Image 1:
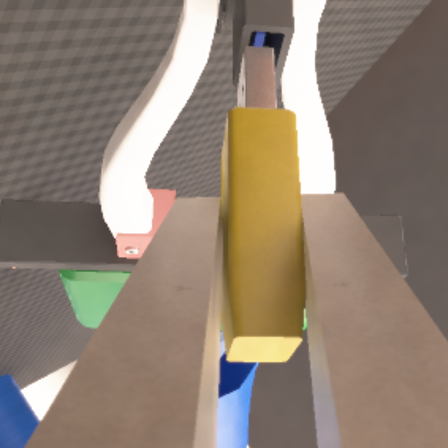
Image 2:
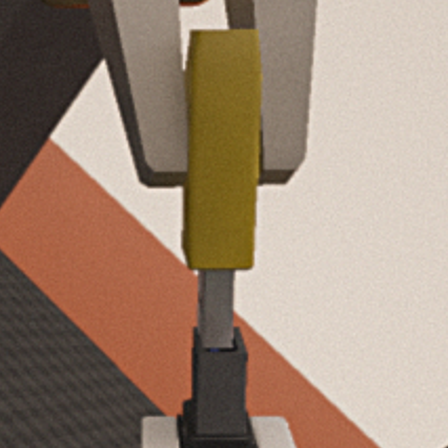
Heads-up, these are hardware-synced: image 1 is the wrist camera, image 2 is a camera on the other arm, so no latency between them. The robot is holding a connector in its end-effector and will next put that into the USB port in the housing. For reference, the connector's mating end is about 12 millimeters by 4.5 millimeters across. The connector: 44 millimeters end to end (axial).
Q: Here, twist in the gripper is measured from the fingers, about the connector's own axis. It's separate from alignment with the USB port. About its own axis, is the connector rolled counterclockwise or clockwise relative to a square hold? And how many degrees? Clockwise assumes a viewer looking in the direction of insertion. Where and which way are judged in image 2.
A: Clockwise, 8°

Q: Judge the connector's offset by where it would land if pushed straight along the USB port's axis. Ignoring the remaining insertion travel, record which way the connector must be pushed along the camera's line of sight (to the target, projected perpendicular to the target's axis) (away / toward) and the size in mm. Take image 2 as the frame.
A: Away, 2 mm

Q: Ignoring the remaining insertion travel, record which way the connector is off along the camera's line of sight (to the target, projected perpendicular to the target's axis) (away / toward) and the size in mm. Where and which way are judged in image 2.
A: Toward, 2 mm
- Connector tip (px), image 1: [254, 70]
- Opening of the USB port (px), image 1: [262, 59]
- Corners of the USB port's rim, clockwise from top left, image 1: [251, 30], [285, 33], [271, 85], [241, 83]
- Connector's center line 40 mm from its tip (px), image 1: [261, 317]
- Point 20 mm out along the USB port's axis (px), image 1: [265, 171]
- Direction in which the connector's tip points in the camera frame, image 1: [-0.01, -0.90, 0.43]
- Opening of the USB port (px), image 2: [219, 339]
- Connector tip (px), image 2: [214, 337]
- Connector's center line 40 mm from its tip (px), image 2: [222, 61]
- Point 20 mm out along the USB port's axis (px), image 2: [223, 210]
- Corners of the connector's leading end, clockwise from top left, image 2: [196, 326], [224, 326], [232, 348], [202, 348]
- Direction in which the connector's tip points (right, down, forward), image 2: [0.00, 0.93, 0.37]
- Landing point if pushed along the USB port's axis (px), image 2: [213, 342]
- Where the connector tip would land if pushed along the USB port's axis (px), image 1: [254, 66]

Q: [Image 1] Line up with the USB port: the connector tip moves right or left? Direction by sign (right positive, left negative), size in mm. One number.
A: 1

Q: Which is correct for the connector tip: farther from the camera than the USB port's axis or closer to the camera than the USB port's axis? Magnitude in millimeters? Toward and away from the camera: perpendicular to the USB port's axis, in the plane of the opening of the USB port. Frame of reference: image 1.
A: Farther, 2 mm

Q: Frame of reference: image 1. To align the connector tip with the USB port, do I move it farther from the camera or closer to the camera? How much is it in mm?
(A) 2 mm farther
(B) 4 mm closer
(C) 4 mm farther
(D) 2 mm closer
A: D
